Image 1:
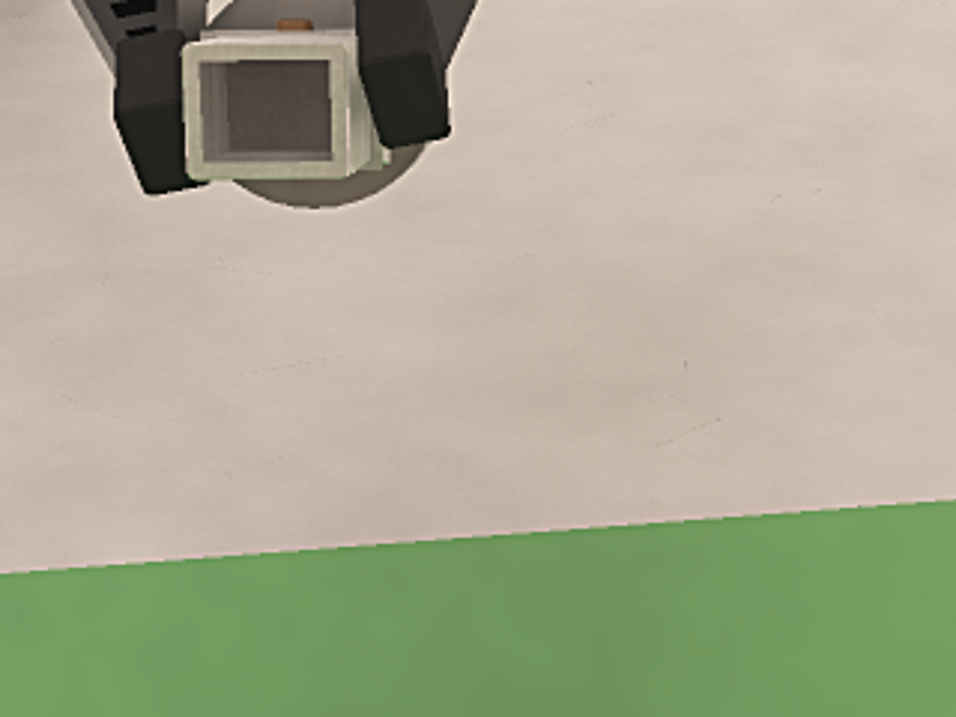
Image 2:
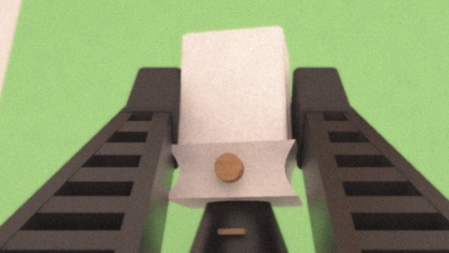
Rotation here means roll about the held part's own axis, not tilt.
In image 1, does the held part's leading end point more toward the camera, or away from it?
Toward
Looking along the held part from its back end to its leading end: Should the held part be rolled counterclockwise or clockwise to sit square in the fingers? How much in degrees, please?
10.5° clockwise
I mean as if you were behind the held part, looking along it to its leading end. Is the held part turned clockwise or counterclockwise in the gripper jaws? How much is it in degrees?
10.5° counterclockwise
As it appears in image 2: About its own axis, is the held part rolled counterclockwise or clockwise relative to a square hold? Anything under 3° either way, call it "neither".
Counterclockwise
